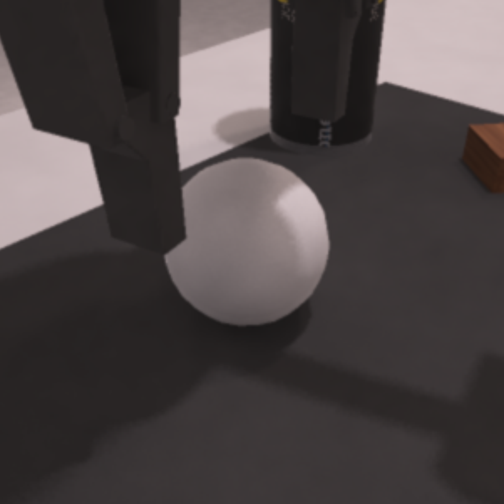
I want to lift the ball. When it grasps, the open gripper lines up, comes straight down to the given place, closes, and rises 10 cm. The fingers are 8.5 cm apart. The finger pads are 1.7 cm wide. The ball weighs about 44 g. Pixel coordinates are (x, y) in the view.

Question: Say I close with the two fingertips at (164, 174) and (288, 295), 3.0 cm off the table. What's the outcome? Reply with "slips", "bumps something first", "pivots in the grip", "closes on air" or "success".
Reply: success
